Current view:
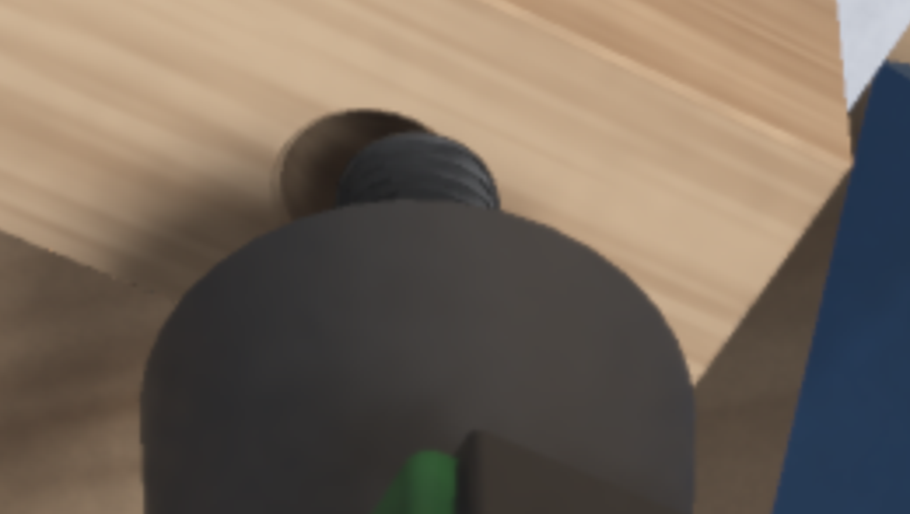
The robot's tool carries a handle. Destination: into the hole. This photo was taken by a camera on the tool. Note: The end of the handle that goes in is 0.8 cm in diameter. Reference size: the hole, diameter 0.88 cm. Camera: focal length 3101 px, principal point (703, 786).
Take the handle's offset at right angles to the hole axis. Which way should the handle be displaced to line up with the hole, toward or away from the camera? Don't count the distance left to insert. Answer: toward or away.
away
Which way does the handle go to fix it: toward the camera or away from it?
Away from the camera, 0.6 mm.
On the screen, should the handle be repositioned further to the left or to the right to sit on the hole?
It should be repositioned further to the left.
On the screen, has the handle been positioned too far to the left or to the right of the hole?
It has been positioned too far to the right.
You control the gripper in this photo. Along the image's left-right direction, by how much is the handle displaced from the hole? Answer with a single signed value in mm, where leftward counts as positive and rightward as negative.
-2.2 mm
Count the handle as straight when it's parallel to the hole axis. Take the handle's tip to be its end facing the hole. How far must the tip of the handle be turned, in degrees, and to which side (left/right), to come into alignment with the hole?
3 degrees, right
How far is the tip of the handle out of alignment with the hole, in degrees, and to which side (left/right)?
3 degrees, left
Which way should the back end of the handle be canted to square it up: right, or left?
It should be canted left.
